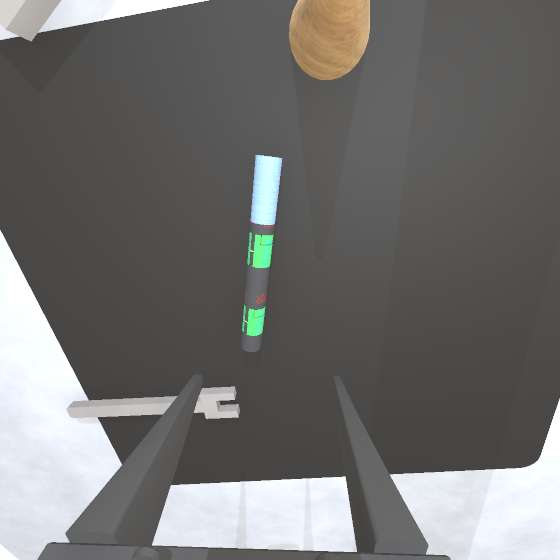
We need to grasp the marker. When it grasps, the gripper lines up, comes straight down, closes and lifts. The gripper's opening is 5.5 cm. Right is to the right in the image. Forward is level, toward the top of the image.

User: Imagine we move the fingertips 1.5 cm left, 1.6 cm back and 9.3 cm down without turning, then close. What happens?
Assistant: It's held firmly, and lifts cleanly.

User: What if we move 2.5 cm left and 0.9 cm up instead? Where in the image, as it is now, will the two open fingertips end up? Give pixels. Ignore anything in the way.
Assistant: (134, 391) and (271, 393)

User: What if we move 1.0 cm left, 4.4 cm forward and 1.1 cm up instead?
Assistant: (148, 296) and (315, 296)
